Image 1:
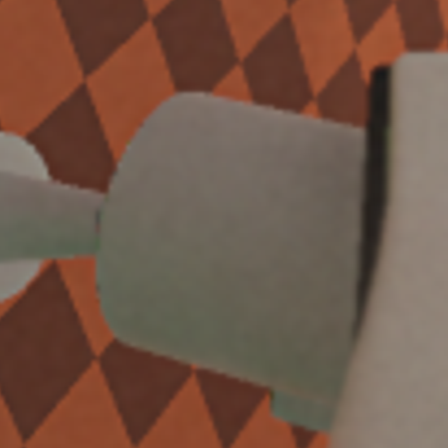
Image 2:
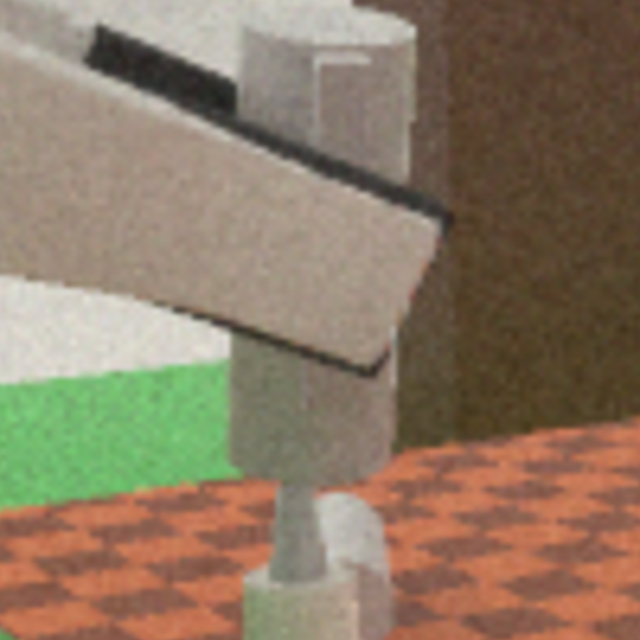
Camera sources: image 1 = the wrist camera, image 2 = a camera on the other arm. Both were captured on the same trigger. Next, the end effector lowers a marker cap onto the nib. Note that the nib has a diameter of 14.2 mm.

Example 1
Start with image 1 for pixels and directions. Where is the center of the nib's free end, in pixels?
(112, 225)
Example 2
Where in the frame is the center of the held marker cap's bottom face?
(166, 218)
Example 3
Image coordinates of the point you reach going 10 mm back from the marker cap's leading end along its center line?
(288, 250)
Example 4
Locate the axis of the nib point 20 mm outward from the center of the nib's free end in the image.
(352, 244)
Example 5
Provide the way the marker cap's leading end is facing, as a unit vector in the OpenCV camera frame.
[-0.91, -0.20, 0.36]
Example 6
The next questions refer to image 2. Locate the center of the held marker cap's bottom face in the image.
(309, 455)
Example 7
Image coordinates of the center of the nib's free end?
(295, 487)
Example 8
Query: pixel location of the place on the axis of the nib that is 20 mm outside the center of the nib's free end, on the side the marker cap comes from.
(289, 318)
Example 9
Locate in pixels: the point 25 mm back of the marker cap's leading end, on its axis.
(318, 252)
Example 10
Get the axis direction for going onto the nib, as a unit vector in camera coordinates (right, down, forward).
[-0.01, 0.98, 0.20]
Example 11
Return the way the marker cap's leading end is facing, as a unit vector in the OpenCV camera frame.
[-0.12, 0.93, 0.35]
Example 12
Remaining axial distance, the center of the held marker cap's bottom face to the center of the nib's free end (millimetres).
3.6 mm
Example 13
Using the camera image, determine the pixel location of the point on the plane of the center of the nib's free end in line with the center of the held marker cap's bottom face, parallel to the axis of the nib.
(310, 485)
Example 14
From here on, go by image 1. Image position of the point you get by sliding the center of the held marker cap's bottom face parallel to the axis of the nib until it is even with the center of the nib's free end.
(126, 215)
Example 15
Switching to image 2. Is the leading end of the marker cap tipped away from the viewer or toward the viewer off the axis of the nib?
away
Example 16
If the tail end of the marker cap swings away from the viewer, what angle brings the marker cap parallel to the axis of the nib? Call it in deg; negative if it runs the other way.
11
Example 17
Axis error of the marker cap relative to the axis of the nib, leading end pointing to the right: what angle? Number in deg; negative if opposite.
-4
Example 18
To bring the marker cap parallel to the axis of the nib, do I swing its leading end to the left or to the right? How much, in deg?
4° right
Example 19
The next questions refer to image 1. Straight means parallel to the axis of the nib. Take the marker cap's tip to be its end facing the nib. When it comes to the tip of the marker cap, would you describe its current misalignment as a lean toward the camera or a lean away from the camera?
Toward
